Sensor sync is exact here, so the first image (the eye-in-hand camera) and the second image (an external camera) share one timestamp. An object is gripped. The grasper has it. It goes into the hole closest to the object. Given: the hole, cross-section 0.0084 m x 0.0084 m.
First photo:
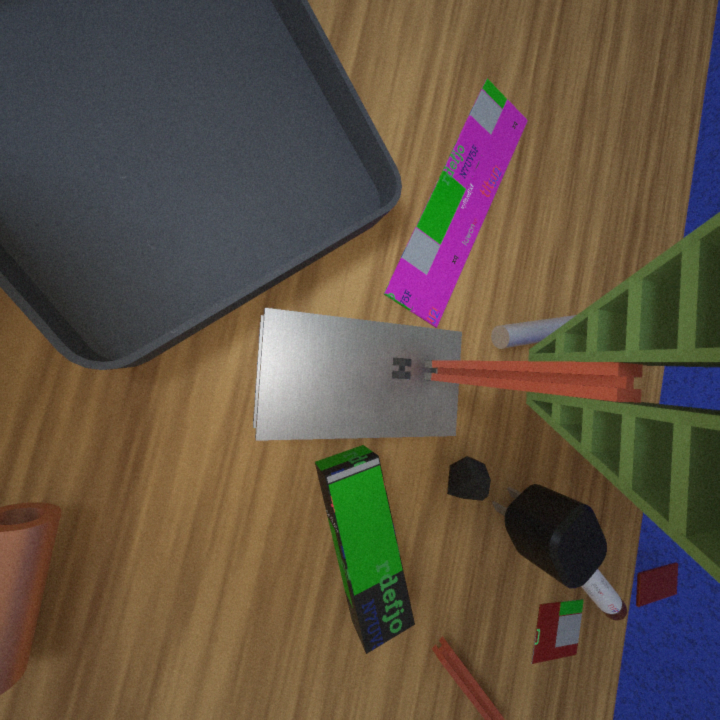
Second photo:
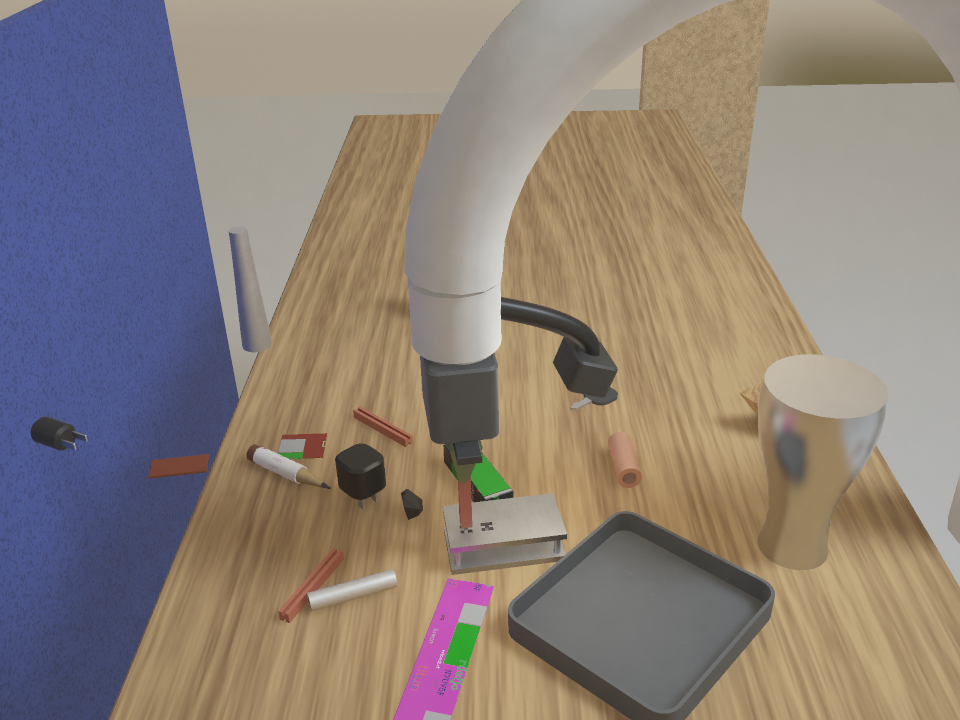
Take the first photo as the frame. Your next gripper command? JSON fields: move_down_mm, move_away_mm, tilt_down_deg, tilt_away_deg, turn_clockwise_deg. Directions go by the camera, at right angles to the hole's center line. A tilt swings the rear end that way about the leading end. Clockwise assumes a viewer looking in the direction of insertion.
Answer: {"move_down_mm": 0.1, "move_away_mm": 0.1, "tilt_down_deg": 0, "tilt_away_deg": 0, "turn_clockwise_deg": 0}
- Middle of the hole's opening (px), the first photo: (433, 370)
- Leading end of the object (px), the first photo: (440, 370)
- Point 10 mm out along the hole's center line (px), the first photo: (447, 371)
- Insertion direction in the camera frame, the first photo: [-0.36, -0.01, 0.93]
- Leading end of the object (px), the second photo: (465, 523)
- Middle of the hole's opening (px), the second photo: (466, 529)
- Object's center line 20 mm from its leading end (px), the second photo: (465, 502)
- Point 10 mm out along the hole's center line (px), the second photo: (465, 518)
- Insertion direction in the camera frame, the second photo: [0.02, 0.85, 0.52]
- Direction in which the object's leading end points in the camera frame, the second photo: [0.02, 0.85, 0.52]
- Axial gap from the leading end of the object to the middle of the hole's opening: 4.9 mm
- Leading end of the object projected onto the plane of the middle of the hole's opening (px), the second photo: (466, 529)
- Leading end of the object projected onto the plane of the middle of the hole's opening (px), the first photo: (433, 370)
